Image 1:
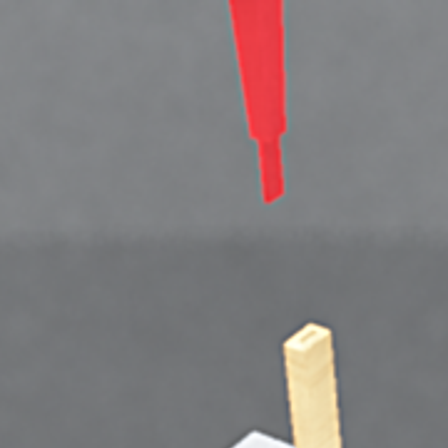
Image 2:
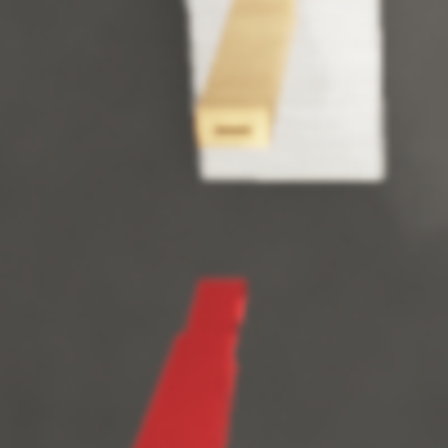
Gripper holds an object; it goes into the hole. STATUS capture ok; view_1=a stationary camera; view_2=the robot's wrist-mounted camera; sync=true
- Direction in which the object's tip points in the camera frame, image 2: [0.00, -0.47, 0.88]
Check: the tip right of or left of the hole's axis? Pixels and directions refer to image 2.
Right
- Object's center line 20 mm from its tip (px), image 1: [265, 102]
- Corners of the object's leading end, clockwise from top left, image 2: [200, 279], [245, 279], [246, 290], [201, 290]
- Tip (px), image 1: [274, 197]
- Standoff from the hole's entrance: 33 mm
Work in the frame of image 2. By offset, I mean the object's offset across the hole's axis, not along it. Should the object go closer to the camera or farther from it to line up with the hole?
Closer
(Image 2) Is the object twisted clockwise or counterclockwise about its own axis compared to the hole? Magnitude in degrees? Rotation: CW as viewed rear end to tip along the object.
Hard to tell from this view: somewhere between 25.0° clockwise and 5.0° counterclockwise. I'd look again from closer, or from another side.
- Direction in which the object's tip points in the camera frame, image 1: [0.05, 0.73, 0.69]
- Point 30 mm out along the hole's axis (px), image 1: [294, 208]
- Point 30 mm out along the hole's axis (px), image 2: [200, 250]
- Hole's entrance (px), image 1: [307, 336]
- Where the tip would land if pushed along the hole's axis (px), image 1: [289, 339]
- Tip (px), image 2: [223, 285]
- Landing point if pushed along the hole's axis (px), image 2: [255, 150]
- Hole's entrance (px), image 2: [232, 130]
